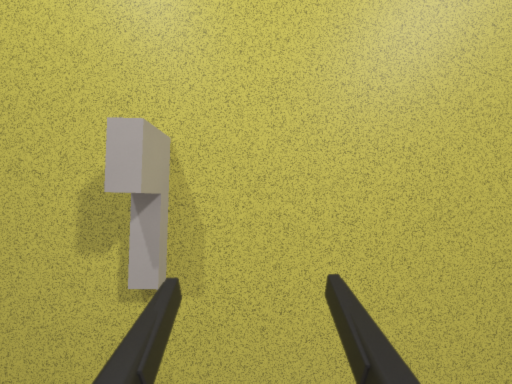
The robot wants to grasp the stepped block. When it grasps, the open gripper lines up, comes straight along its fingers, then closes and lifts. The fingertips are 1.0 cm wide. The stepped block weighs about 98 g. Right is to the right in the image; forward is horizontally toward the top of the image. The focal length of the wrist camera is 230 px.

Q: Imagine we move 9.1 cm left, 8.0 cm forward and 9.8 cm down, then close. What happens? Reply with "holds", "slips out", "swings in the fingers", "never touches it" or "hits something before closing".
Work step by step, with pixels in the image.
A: Open fingertips: (110, 150) and (185, 149)
Their height above the table: 1.7 cm
Way in: clear.
The fingers overlap it by 4.3 cm from their tips.
Width at the pads: 2.5 cm
Once gripped, the pads press on it head-on.
Weight: about 98 g
Center of mass: (144, 188)
The pads can hold that.
Answer: holds

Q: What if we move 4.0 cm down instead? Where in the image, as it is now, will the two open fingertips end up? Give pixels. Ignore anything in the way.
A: (201, 262) and (304, 260)
